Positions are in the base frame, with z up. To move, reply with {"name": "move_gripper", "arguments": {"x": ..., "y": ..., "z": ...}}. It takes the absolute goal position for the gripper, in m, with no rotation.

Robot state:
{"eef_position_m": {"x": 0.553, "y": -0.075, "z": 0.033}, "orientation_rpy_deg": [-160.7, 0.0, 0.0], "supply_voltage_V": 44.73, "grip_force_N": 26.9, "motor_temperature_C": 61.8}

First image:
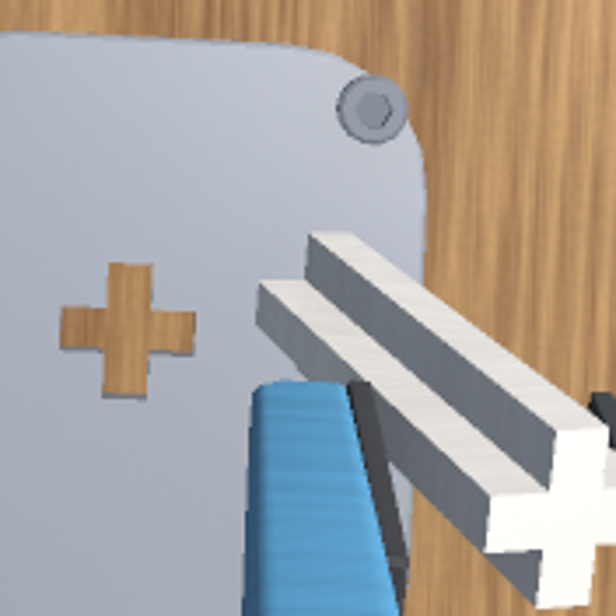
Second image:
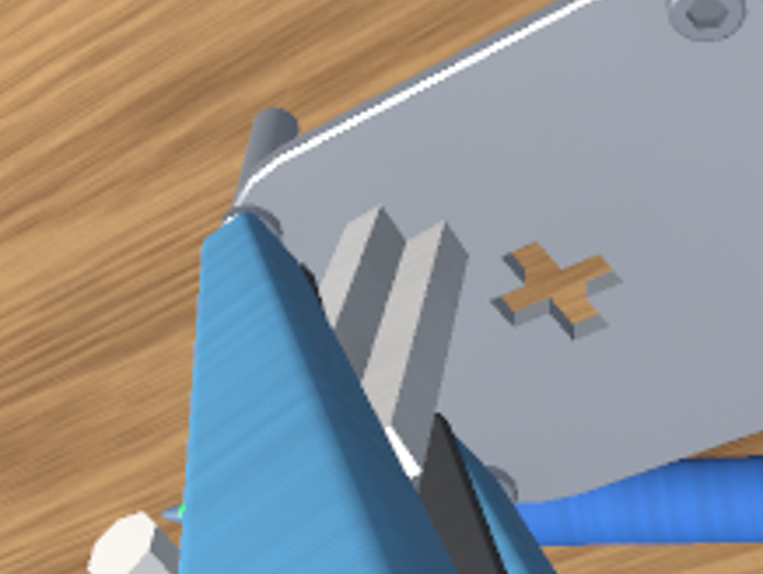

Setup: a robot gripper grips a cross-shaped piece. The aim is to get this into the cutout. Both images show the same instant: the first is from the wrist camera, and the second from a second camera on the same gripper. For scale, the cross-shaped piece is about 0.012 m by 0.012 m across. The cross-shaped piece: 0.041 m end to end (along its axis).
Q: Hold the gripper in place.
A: {"name": "move_gripper", "arguments": {"x": 0.553, "y": -0.075, "z": 0.033}}

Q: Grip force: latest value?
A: 26.9 N
